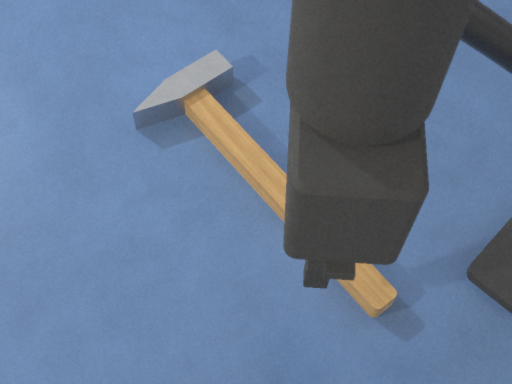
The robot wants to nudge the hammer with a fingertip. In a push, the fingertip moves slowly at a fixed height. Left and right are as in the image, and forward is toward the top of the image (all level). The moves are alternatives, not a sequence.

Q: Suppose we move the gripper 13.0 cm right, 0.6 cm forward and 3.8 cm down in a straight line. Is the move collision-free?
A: Yes.

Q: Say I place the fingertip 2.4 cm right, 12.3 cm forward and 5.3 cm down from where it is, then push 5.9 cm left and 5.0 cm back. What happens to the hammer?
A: It slides, and turns clockwise by about 20° (seen from above).

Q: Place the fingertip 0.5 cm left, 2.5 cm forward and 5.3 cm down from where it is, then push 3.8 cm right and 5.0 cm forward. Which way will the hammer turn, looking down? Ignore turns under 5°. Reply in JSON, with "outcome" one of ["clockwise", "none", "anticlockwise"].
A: {"outcome": "anticlockwise"}
